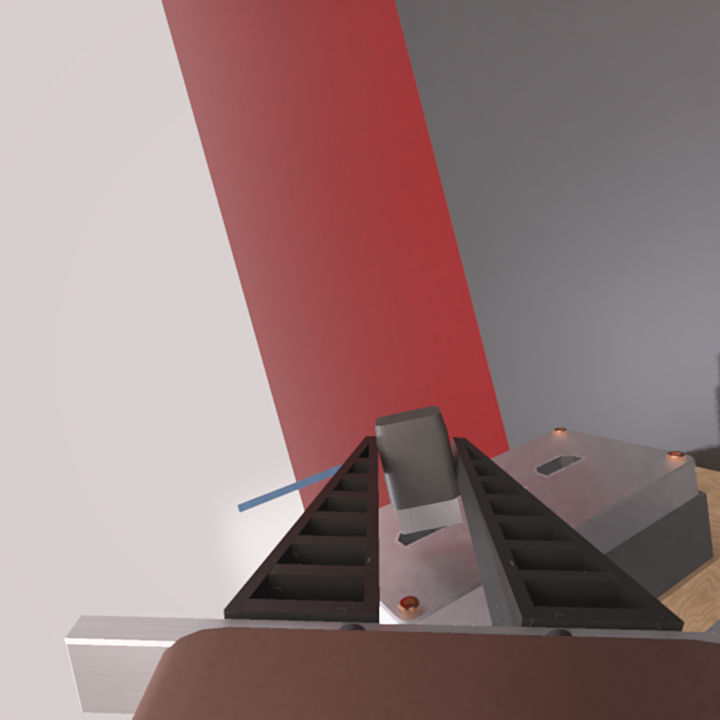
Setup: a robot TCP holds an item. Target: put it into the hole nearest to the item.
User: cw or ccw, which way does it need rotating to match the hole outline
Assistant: ccw

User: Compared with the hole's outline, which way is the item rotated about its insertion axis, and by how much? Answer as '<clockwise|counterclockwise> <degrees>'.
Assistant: clockwise 30

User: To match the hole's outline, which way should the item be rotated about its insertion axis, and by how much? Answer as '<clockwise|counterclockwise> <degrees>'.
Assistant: counterclockwise 30

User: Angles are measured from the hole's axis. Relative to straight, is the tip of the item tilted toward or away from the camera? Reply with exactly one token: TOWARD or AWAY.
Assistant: TOWARD

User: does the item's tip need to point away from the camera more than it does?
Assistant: yes

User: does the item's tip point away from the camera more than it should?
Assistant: no

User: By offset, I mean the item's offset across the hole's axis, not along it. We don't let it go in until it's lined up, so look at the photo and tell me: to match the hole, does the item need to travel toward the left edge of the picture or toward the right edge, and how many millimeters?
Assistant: Toward the left edge, 3.1 mm

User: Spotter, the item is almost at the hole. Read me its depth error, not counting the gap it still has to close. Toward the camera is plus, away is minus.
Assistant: +9.6 mm
